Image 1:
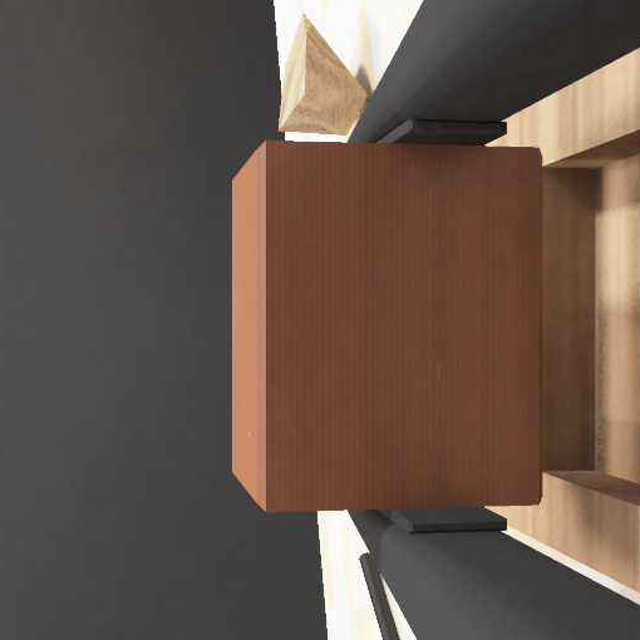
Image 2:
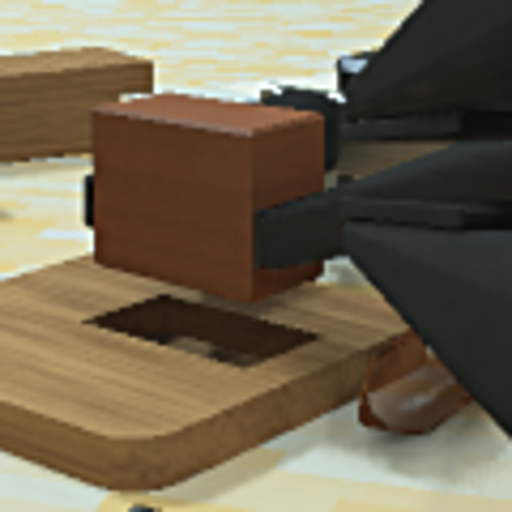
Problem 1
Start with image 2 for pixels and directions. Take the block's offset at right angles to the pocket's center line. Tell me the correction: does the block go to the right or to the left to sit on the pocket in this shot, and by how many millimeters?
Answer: To the left, 1.3 millimeters
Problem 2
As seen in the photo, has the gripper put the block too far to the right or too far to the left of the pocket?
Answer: It has put it too far to the right.
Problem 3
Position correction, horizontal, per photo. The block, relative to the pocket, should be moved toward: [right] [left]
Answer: Left
